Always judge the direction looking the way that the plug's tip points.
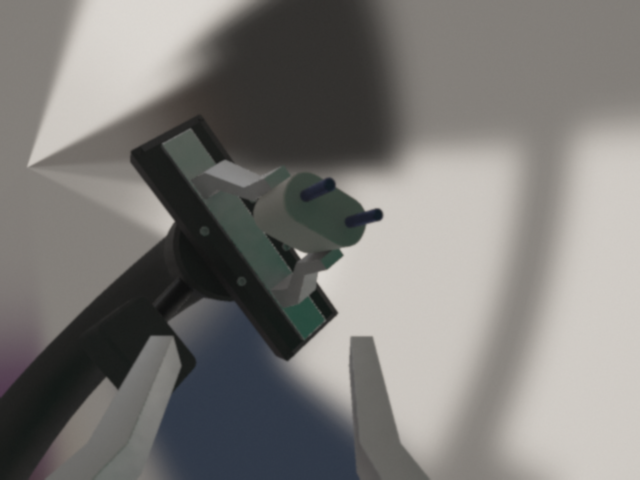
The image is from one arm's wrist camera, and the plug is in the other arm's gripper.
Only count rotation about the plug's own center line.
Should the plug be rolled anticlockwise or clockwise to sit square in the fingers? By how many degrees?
27.6 degrees anticlockwise
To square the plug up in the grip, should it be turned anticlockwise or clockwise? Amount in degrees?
27.6 degrees anticlockwise
